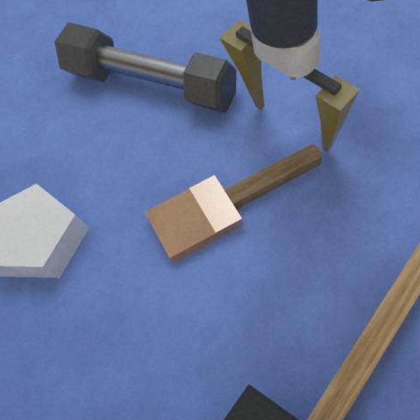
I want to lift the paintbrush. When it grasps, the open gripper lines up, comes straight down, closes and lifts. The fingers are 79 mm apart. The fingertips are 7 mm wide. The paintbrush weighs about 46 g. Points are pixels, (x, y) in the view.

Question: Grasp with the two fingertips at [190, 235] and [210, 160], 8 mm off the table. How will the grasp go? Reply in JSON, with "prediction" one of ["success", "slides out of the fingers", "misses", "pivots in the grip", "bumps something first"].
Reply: {"prediction": "bumps something first"}
